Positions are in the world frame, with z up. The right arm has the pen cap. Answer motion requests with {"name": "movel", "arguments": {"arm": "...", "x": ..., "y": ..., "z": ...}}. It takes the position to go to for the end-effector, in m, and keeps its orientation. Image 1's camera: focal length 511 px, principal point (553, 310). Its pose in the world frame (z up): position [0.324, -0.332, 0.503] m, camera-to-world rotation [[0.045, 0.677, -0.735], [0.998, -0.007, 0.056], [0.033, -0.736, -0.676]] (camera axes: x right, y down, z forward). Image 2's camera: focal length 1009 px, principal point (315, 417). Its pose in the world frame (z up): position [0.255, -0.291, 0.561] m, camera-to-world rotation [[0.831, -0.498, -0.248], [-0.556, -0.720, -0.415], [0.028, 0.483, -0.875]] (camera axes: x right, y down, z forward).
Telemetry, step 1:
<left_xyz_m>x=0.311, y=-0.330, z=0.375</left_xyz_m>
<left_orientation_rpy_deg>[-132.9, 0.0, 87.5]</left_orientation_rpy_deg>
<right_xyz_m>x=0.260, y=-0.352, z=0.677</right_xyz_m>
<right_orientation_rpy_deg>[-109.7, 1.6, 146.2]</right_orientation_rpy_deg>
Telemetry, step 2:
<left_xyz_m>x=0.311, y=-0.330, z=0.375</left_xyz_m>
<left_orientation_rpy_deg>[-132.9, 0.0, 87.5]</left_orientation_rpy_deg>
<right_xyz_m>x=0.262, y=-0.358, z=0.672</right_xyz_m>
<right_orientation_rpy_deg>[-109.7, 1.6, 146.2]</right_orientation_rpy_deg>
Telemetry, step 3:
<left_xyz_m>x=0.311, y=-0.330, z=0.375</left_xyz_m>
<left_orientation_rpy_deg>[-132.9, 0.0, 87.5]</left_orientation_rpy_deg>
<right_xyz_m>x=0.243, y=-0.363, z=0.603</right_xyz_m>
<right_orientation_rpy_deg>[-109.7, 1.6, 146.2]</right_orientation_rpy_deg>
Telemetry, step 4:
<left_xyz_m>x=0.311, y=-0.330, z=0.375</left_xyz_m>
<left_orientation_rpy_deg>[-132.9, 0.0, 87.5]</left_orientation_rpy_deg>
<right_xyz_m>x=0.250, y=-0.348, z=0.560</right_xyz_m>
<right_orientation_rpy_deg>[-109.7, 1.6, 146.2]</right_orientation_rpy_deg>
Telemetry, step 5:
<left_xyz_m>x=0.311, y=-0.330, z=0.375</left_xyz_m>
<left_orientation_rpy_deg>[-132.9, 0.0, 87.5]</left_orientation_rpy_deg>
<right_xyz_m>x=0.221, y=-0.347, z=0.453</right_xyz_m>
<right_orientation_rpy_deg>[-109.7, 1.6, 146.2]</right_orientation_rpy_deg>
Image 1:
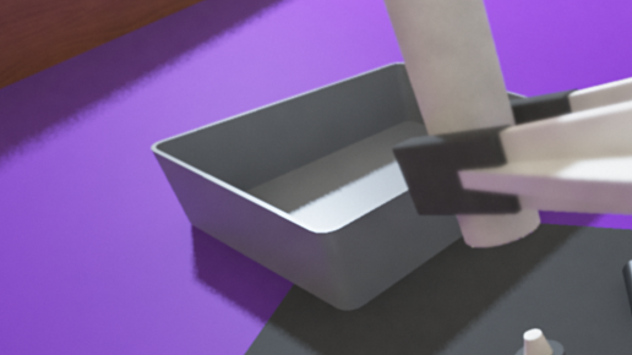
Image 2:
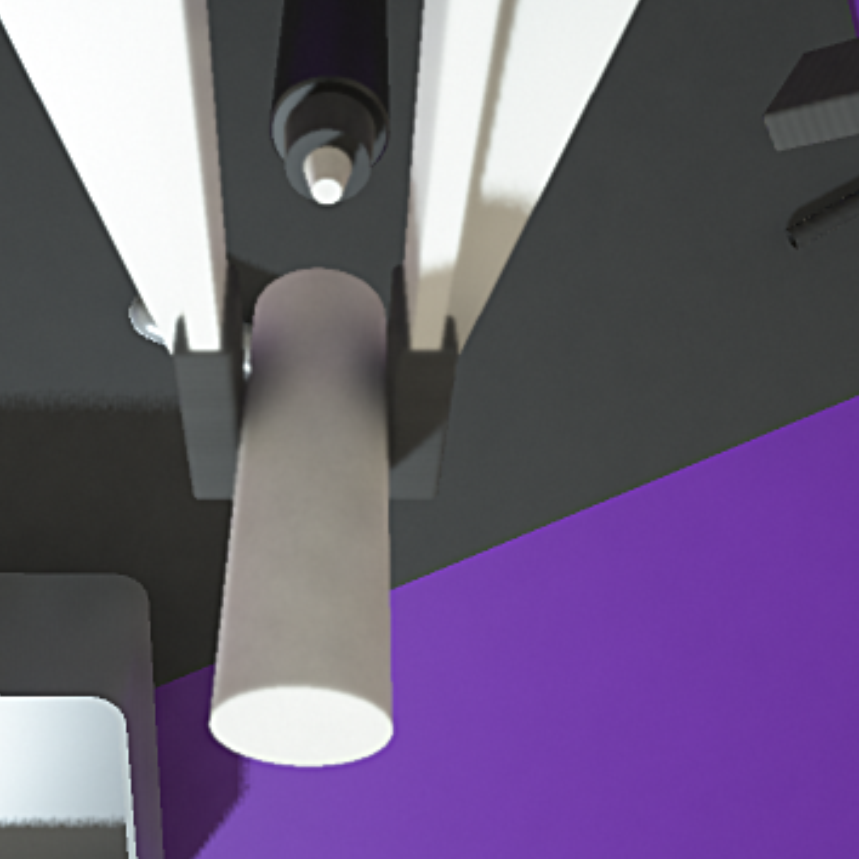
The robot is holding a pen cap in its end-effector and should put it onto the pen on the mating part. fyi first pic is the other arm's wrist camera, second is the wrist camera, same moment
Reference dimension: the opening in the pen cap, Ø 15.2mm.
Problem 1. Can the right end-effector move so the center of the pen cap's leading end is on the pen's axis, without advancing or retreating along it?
{"name": "movel", "arguments": {"arm": "right", "x": 0.221, "y": -0.347, "z": 0.453}}

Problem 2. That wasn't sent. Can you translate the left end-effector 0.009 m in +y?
{"name": "movel", "arguments": {"arm": "left", "x": 0.311, "y": -0.321, "z": 0.375}}

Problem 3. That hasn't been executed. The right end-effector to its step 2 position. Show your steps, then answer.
Now at x=0.221, y=-0.347, z=0.453
Move by x=0.041, y=-0.011, z=0.219
x: 0.221 + 0.041 = 0.262
y: -0.347 - 0.011 = -0.358
z: 0.453 + 0.219 = 0.672
So: {"name": "movel", "arguments": {"arm": "right", "x": 0.262, "y": -0.358, "z": 0.672}}

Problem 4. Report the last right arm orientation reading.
[-109.7, 1.6, 146.2]
